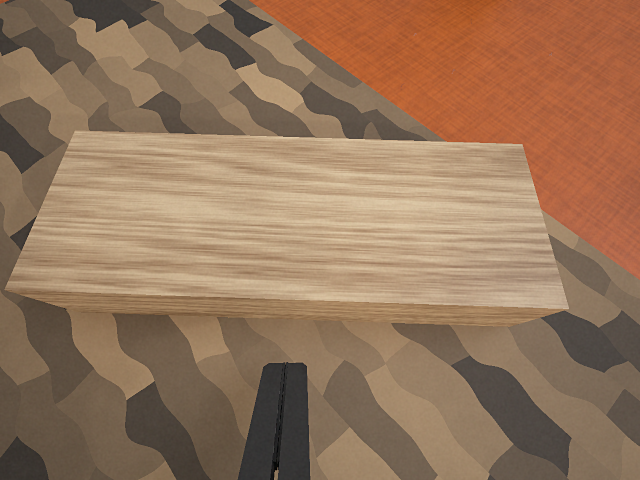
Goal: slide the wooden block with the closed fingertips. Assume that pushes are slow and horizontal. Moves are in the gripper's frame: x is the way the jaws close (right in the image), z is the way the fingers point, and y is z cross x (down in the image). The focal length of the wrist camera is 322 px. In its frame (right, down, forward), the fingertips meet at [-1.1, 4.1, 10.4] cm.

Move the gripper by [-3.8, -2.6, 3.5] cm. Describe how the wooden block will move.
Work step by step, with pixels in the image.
The push goes from [285, 366] to [188, 243].
In the image, it goes mostly up.
The center of mass is at [295, 229]. Projected to the push's height, it's at [294, 223].
The push's line passes left of the center of mass.
Pushing up, left of the center of mass, turns it clockwise.
Answer: It slides, and turns clockwise by about 15° (seen from above).

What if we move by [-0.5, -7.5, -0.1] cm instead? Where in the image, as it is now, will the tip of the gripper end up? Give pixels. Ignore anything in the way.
[242, 124]
